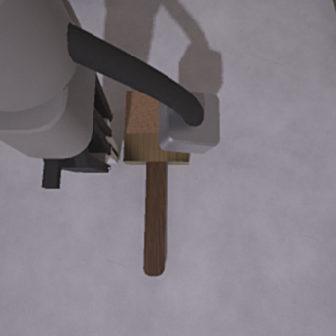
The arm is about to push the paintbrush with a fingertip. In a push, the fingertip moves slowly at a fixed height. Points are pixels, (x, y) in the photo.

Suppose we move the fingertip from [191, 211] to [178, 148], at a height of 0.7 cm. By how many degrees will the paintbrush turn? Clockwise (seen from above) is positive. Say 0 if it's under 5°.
-7
